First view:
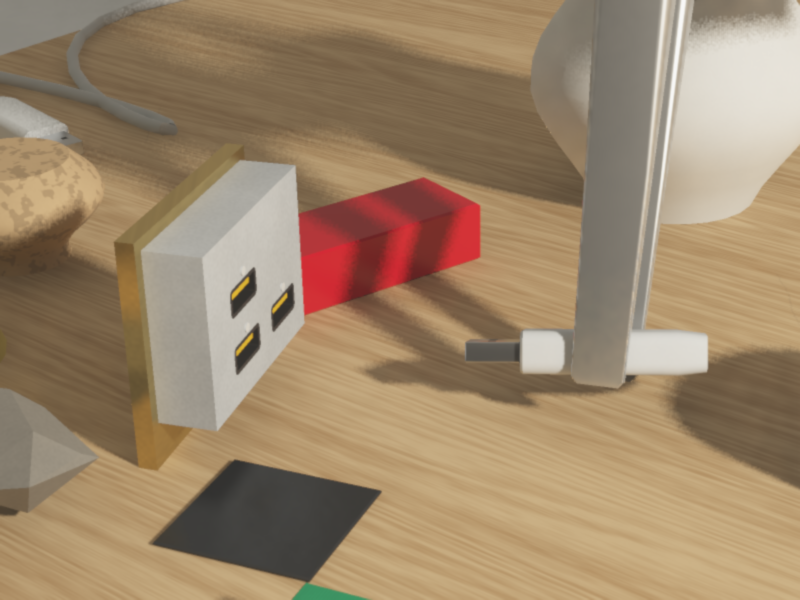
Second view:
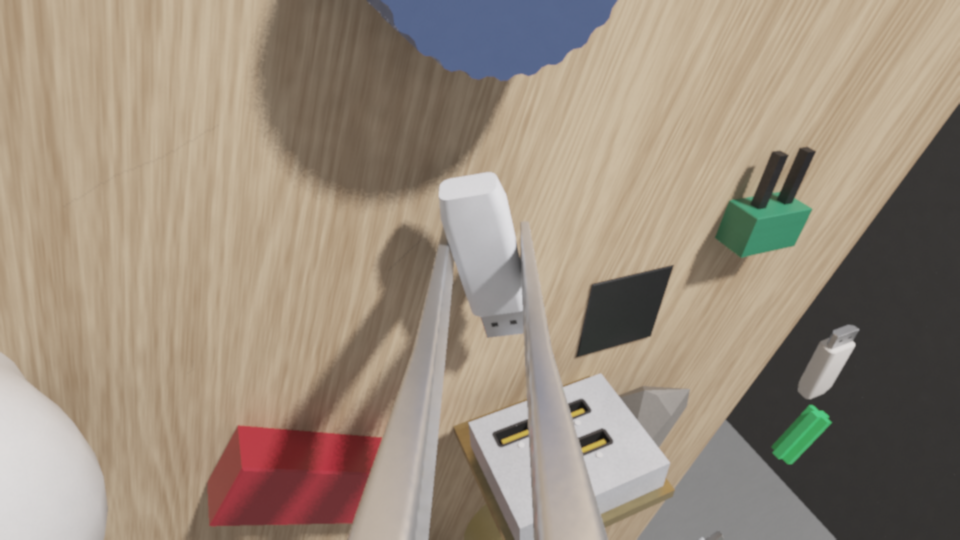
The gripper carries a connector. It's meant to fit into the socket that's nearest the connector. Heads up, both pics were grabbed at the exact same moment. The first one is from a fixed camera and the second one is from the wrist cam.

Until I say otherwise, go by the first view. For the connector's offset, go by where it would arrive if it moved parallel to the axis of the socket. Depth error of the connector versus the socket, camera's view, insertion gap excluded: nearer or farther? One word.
farther
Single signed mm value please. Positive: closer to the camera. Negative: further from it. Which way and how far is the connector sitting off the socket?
-2
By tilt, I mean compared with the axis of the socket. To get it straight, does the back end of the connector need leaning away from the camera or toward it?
Toward the camera
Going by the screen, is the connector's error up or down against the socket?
The error is down on the screen.
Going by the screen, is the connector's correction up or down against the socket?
The correction is up on the screen.
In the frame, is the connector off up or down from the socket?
down
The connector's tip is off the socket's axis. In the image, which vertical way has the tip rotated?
Down
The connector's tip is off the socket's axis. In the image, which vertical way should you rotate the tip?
Up
